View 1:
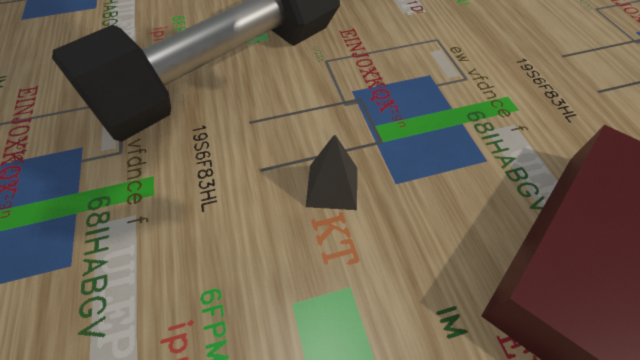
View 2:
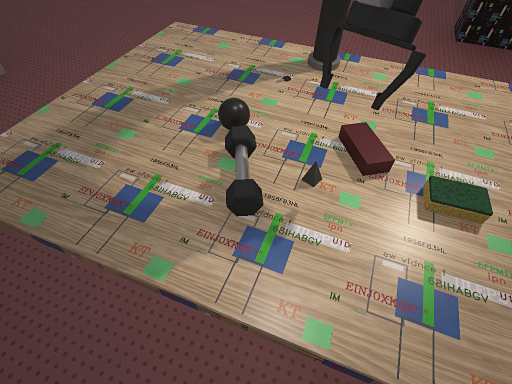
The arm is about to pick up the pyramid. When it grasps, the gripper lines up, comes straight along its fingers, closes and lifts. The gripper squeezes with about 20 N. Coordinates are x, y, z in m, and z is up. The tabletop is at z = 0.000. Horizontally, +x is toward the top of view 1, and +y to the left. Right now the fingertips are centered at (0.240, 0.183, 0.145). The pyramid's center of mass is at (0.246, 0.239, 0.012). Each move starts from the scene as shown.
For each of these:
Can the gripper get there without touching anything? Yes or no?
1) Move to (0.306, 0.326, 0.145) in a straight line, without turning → Yes
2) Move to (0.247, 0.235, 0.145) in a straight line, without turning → Yes
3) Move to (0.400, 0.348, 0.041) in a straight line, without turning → Yes
